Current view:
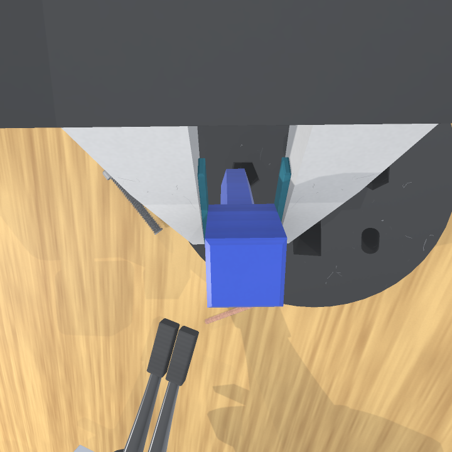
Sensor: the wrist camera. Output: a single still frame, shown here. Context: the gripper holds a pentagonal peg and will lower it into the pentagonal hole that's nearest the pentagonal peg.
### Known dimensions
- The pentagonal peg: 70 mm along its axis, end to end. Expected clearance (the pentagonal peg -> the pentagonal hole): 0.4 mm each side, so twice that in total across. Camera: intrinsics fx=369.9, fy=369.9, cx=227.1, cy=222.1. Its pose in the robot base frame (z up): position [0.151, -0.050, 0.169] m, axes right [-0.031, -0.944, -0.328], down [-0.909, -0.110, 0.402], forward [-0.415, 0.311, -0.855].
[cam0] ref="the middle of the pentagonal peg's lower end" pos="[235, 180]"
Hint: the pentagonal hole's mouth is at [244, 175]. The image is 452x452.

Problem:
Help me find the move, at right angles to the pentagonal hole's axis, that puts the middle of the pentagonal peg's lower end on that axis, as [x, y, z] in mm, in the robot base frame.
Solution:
[-1.1, -0.4, 0.0]
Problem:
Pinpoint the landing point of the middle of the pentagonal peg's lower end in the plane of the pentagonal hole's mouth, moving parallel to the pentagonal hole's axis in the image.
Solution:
[243, 172]
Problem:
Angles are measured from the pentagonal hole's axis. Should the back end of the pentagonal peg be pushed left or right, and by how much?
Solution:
Left, 19.7°
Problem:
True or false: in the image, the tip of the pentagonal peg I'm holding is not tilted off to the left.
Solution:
False
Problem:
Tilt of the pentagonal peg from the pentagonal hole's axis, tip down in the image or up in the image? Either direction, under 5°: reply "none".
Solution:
none
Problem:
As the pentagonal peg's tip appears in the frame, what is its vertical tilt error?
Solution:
Tip tilted down
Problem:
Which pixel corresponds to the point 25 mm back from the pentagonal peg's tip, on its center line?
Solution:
[237, 202]
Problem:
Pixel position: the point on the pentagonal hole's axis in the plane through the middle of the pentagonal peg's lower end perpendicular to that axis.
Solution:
[236, 183]
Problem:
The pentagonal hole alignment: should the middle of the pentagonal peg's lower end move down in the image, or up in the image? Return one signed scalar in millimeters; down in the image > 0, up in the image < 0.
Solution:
1.1
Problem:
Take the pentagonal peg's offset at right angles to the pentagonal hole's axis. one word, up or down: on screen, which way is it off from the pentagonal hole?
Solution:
up
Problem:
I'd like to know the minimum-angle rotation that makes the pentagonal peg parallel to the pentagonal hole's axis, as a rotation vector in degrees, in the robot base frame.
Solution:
[-20, -2, 0]
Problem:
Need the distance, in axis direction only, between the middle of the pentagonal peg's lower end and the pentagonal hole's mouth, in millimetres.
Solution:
10.1
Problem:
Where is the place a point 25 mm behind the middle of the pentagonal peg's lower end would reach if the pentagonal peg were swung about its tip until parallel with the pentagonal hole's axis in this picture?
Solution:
[210, 204]
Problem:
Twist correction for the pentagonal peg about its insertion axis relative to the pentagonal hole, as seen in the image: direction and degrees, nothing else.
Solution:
counterclockwise 5.5°
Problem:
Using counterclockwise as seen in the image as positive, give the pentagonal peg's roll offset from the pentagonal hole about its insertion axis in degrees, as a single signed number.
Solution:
-5.5
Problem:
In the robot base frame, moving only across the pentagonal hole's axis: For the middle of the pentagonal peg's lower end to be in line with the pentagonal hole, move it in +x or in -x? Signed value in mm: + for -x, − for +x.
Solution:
1.1
